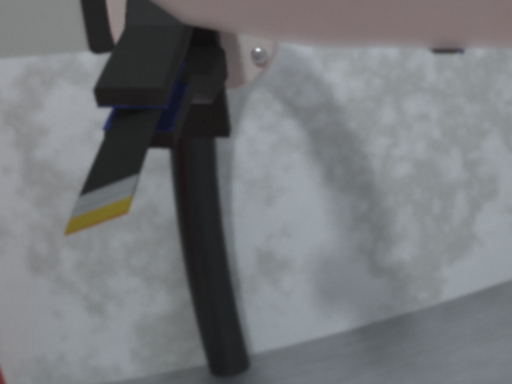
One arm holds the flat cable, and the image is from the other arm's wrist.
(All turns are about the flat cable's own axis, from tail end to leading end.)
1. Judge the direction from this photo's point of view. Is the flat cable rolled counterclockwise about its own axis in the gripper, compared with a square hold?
yes
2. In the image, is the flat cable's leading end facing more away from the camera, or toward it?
toward
